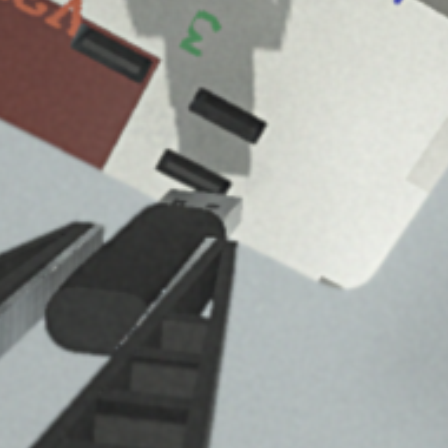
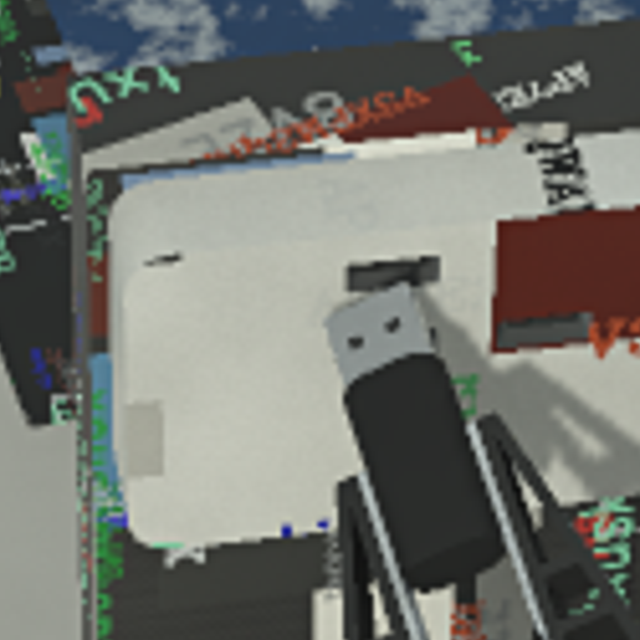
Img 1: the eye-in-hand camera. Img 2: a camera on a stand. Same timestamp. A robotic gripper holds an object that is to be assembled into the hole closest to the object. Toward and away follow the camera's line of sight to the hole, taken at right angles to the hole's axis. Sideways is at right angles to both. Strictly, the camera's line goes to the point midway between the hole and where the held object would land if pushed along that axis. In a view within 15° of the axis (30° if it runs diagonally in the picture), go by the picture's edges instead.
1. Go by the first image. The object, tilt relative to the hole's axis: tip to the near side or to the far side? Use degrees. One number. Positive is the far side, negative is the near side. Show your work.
Tip at [206, 205]
30 mm back along its center line: [135, 284]
If it were straight, that would be at [137, 324]
The difference has a component of 31.4 px to the near side
At about 6.08 px/mm, that's 31.4 / 6.08 = 5.2 mm
Its back end leans asin(5.2 / 30) = 10° that way, so its tip points to the far side
=> 10
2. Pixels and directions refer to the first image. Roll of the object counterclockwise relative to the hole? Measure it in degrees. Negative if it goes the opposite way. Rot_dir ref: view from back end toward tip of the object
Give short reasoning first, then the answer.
Across its tip, its midline runs from [169, 200] to [242, 209]
Matched to the hole, that would run from [174, 186] to [238, 223]
So it's rolled about 25° counterclockwise
=> 25
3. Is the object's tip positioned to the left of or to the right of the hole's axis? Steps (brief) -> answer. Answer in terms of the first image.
Tip at [206, 205], hole at [193, 175]
Gap along the axis ≈ 5.7 mm
Pushed straight in, it lands at [216, 187]
Its miss has a component of 25.3 px right
Scale that way ≈ 6.02 px/mm
Offset = 25.3 / 6.02 = 4.2 mm
=> right
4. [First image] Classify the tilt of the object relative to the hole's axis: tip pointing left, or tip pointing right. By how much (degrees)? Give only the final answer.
right, 6°
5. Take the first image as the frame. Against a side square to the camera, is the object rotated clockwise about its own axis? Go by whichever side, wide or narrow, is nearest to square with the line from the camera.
no
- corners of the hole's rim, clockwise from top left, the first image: [166, 146], [234, 182], [221, 204], [153, 169]
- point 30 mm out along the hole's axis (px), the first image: [125, 283]
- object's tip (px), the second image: [368, 307]
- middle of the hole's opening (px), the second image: [393, 274]
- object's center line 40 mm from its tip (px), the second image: [453, 558]
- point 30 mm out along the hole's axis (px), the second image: [435, 435]
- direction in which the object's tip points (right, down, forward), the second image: [-0.27, -0.79, 0.54]
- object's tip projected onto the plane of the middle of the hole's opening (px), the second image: [361, 277]
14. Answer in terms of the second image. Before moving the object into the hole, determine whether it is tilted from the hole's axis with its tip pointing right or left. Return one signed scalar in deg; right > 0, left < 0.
-4
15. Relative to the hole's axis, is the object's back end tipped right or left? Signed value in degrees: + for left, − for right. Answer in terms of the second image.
-4
